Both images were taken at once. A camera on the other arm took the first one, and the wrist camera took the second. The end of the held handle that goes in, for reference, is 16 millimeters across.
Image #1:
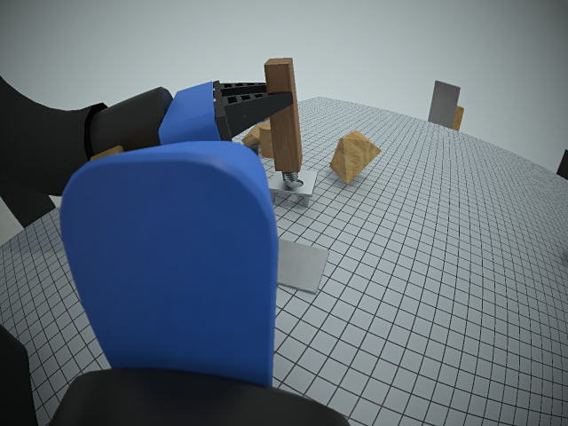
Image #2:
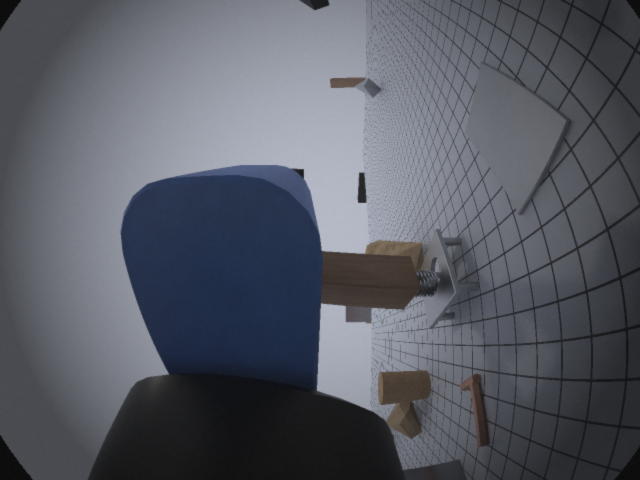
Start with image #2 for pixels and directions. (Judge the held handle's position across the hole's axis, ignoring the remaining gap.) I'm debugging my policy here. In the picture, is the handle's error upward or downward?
Downward

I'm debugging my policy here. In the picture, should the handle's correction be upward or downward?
Upward

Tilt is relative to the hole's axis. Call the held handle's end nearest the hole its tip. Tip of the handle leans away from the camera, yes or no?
Yes

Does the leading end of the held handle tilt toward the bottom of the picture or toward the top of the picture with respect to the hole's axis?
down
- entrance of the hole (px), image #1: [294, 183]
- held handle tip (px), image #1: [290, 178]
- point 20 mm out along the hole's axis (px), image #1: [295, 164]
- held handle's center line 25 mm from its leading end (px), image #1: [288, 157]
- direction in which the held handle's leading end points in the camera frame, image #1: [0.10, 0.66, 0.75]
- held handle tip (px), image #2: [431, 284]
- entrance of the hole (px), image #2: [435, 271]
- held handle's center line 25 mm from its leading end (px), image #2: [394, 282]
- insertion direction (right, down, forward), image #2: [1.00, -0.01, -0.09]
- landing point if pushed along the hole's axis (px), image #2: [434, 283]
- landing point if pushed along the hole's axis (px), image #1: [290, 179]

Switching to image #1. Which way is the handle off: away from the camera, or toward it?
away

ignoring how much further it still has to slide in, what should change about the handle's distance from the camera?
make it closer

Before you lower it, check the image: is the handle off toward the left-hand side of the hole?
Yes

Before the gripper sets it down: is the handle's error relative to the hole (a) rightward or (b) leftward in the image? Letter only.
b

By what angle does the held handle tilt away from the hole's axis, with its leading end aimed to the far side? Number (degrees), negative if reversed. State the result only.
13

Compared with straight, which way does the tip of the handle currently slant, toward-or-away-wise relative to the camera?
Away from the camera
